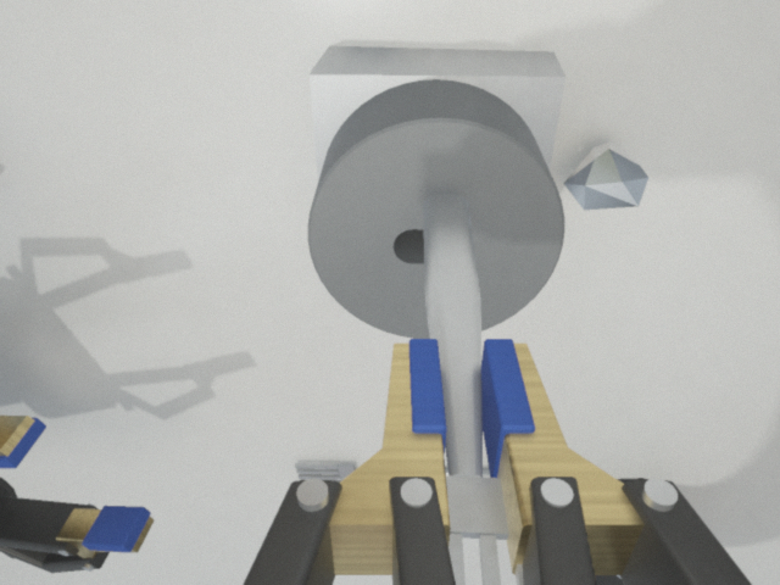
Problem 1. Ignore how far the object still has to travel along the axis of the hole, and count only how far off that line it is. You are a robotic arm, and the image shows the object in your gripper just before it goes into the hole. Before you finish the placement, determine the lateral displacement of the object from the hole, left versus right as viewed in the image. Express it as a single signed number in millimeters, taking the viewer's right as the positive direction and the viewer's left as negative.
+8.0 mm

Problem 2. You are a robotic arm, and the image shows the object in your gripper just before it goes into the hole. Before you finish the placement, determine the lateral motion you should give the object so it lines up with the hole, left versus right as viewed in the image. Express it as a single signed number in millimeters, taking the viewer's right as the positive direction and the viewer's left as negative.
-8.0 mm

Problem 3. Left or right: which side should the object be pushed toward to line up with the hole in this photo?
left

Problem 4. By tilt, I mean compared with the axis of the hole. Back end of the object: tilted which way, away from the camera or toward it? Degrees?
Away from the camera, 5°

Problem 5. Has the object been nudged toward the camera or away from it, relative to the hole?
Toward it
